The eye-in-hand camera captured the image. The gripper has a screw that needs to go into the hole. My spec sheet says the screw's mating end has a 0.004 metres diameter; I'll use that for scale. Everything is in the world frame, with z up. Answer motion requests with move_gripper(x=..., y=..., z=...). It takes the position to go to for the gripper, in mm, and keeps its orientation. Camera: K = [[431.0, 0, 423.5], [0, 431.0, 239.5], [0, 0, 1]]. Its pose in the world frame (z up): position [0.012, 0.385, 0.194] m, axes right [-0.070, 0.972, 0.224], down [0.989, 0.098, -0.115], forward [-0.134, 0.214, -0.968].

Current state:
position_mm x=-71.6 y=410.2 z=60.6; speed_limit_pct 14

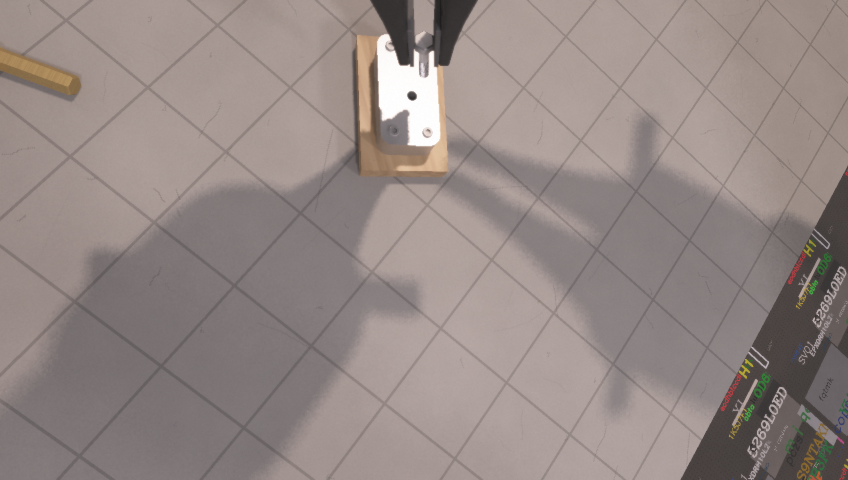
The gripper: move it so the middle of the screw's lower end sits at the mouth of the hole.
move_gripper(x=-72.2, y=409.7, z=40.0)
